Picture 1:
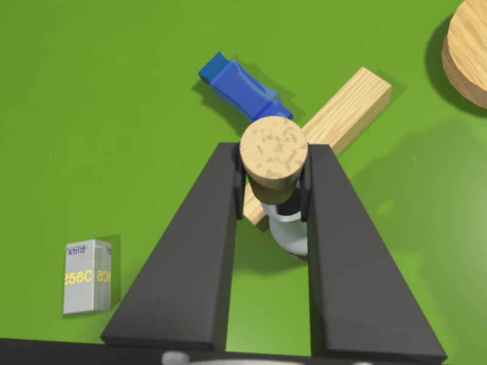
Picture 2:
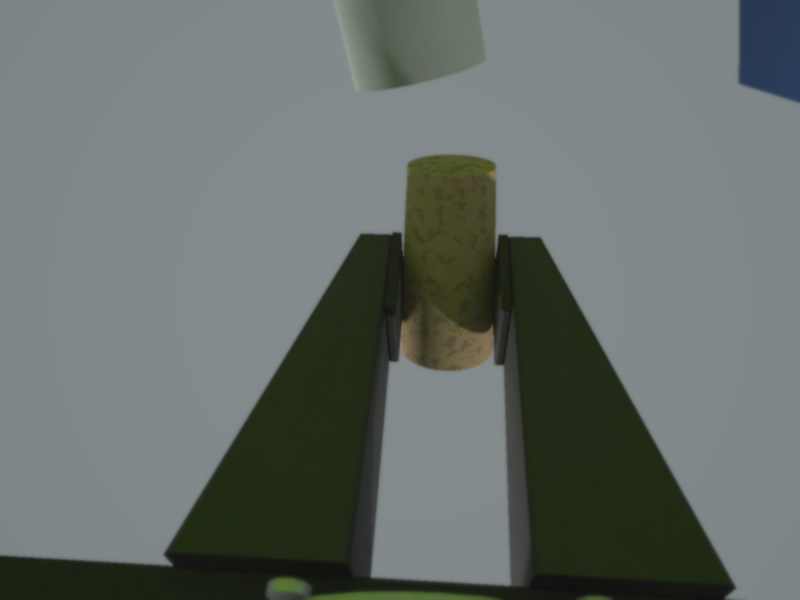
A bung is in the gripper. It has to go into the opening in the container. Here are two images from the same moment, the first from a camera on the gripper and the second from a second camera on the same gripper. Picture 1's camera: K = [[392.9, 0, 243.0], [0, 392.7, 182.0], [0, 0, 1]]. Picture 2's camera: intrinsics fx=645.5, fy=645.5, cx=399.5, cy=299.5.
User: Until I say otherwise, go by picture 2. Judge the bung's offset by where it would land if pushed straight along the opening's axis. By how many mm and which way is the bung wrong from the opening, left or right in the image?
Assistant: 2 mm right
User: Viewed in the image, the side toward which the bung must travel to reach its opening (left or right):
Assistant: Left
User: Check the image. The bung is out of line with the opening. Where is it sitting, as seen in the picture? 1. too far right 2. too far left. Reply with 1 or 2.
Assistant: 1
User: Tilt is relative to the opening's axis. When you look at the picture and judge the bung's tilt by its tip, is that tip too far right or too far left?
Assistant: The tip is too far right.
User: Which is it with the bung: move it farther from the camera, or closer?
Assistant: Move it farther from the camera, 1 mm.
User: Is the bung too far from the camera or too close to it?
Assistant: Too close to the camera, by 1 mm.
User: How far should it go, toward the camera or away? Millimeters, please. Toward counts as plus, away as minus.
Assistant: -1 mm
